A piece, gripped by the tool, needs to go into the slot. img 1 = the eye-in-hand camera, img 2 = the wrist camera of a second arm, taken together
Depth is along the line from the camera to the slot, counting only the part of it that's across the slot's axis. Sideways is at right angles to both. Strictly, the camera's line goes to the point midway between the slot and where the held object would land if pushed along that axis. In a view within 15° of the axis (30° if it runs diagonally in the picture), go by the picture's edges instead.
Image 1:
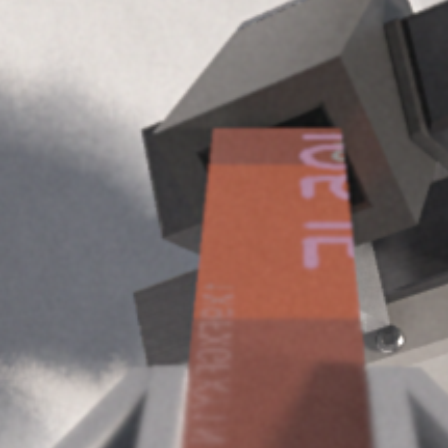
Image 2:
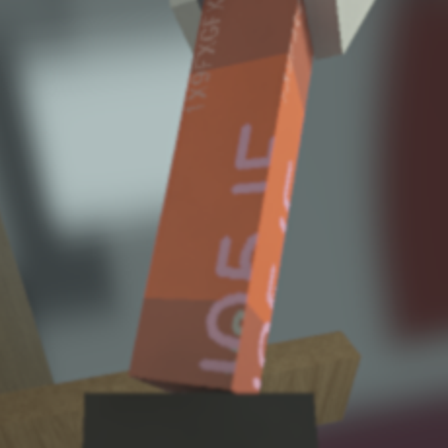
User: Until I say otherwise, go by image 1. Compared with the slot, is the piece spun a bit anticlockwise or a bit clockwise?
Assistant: clockwise
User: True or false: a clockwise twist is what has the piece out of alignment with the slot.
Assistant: True
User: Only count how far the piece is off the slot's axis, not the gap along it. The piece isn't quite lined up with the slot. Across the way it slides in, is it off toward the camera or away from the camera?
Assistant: toward
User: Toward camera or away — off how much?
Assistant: 1 mm toward the camera.
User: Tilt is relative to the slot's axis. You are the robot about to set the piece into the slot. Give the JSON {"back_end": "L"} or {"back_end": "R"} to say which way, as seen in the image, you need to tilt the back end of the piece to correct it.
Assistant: {"back_end": "L"}
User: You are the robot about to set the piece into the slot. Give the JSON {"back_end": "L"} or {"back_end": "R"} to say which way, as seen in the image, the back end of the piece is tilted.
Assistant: {"back_end": "R"}
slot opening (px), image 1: (284, 179)
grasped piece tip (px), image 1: (277, 175)
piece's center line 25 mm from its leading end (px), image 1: (277, 270)
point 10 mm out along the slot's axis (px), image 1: (265, 212)
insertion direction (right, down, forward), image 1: [0.21, -0.54, 0.81]
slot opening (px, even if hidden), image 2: (191, 408)
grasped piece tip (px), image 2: (193, 390)
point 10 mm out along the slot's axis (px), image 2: (190, 336)
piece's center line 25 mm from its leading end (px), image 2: (224, 223)
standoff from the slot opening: 3 mm
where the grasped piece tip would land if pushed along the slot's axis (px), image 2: (194, 409)
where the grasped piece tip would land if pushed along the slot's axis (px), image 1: (281, 166)
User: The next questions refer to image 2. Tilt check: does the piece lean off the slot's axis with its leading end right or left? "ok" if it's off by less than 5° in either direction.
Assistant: left
